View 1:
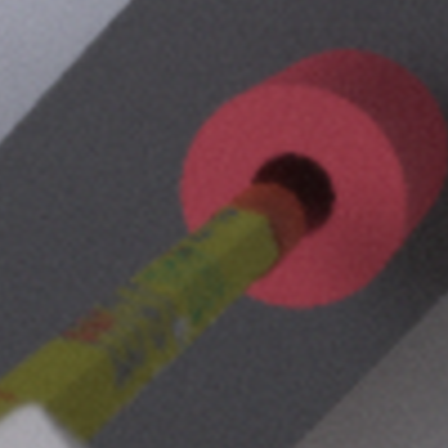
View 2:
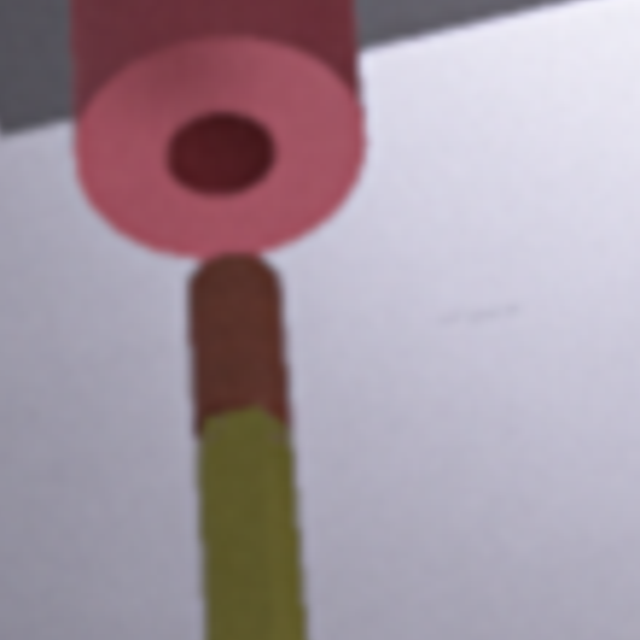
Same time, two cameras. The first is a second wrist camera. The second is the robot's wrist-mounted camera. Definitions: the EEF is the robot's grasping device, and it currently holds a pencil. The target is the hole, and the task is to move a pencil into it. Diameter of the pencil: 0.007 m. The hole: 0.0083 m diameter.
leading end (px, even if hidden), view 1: (269, 219)
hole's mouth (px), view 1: (291, 195)
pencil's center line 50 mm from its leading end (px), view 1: (148, 323)
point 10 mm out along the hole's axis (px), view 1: (273, 211)
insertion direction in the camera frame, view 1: [0.36, -0.01, 0.93]
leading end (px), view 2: (233, 277)
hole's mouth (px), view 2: (220, 155)
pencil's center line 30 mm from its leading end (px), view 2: (255, 627)
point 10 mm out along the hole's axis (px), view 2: (227, 259)
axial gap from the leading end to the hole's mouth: 12.0 mm
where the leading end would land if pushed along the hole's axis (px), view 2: (225, 151)
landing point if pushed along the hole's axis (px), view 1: (291, 200)

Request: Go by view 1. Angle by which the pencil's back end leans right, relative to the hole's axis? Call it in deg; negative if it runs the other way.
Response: 0

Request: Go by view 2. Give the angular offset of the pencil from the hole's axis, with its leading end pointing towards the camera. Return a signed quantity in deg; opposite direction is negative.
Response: 0
